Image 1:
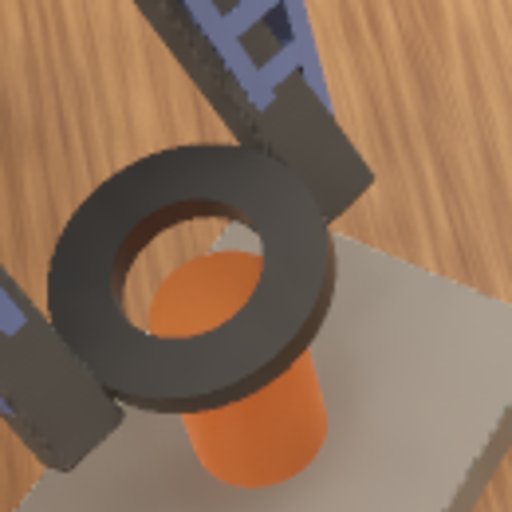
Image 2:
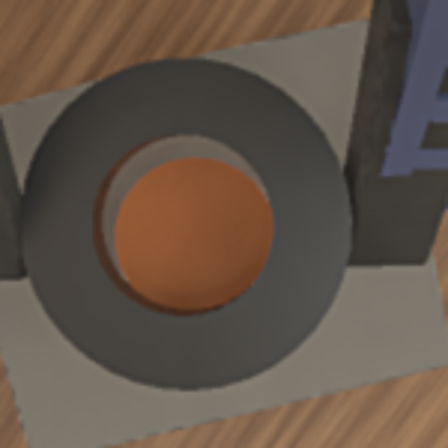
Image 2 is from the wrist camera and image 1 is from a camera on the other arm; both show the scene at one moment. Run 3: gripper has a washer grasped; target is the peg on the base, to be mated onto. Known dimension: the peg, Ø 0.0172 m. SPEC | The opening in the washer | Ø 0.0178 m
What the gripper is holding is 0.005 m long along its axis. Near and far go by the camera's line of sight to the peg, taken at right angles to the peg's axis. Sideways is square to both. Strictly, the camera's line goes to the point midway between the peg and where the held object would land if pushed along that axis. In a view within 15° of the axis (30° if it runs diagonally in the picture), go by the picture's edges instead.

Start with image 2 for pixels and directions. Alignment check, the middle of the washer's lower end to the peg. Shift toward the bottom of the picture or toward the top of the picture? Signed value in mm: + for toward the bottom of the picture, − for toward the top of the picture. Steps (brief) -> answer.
Leading end at [188, 222], peg at [195, 238]
Gap along the axis ≈ 4.6 mm
Pushed straight on, it lands at [188, 220]
Its miss has a component of 17.7 px toward the top of the picture
Scale that way ≈ 9.4 px/mm
Offset = 17.7 / 9.4 = 1.9 mm
Answer: 1.9

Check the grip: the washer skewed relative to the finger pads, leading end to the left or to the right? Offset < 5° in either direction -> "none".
Right
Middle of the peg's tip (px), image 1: [222, 310]
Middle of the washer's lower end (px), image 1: [198, 284]
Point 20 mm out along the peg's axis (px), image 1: [190, 211]
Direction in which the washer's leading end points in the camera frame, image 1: [0.09, 0.47, 0.88]
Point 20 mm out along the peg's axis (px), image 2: [199, 255]
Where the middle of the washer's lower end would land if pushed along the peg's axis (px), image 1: [205, 306]
